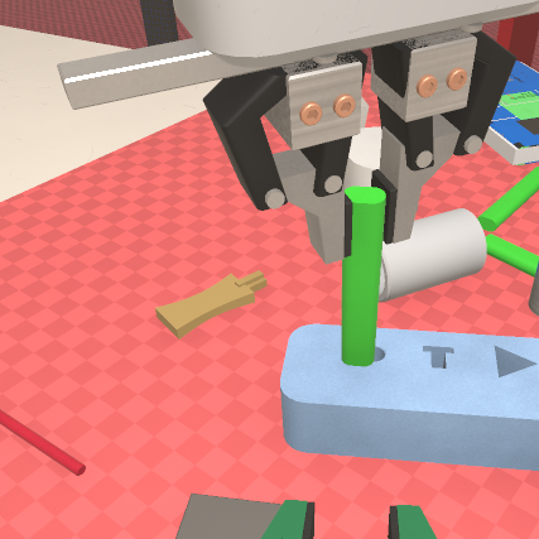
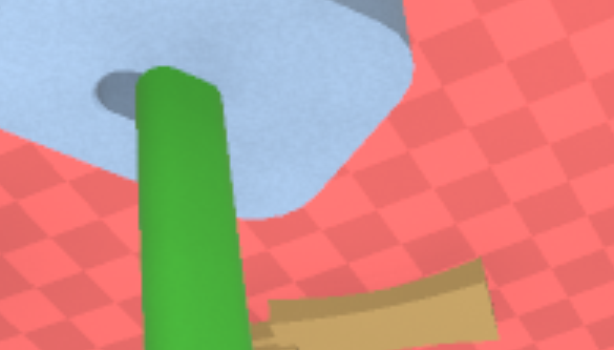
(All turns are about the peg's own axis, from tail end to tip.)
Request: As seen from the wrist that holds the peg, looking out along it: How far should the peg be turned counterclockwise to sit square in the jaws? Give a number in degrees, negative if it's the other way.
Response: 31

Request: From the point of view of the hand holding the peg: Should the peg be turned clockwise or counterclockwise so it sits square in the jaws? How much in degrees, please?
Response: counterclockwise, 31°
